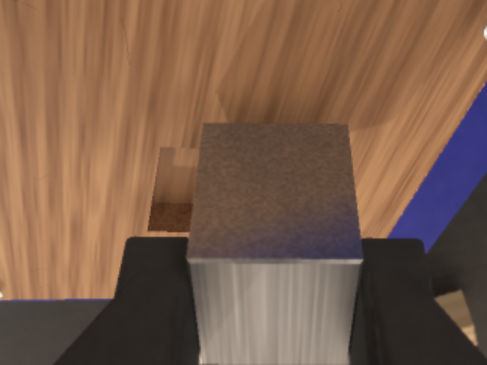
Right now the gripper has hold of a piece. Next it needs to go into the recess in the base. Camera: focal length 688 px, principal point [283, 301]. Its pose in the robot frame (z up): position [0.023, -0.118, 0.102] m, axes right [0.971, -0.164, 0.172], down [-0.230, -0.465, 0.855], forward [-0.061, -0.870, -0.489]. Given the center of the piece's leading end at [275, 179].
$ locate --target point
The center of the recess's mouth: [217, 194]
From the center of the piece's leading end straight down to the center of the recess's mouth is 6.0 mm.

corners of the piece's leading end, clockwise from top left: [206, 123], [344, 124], [335, 227], [214, 226]
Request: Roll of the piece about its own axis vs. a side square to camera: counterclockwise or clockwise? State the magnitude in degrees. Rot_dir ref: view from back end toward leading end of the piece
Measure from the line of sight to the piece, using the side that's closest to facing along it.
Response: 0.0°
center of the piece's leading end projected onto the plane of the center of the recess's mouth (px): [269, 151]
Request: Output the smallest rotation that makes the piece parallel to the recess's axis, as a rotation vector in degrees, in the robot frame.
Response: [13, 7, 0]
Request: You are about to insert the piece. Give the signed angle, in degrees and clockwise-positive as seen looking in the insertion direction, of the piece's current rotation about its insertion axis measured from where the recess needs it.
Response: -13.2°
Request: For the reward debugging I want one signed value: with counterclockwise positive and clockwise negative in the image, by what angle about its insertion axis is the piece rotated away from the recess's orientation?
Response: 13.2°
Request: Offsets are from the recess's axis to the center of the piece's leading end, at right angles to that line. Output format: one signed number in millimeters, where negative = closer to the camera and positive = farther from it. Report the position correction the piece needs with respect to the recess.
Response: 9
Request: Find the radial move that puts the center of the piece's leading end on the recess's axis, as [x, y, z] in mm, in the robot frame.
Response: [-10.8, -7.6, 0.0]
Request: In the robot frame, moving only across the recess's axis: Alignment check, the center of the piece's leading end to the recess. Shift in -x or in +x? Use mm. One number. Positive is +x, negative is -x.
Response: -11
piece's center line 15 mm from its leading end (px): [275, 244]
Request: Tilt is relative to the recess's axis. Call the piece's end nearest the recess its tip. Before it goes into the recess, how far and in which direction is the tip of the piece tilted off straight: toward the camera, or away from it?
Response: 12.5° away from the camera
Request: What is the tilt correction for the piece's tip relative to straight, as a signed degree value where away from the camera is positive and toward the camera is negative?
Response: -12.5°
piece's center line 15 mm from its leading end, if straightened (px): [292, 256]
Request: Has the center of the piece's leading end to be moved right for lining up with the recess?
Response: no
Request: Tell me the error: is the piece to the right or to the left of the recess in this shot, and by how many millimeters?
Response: To the right, 10 millimeters
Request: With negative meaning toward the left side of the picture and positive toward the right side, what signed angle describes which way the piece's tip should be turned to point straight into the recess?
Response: -8.6°
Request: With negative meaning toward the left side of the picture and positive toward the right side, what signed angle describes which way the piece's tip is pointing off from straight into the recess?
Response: +8.6°
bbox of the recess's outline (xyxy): [147, 146, 293, 233]
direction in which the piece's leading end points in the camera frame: [0.00, -0.75, 0.66]
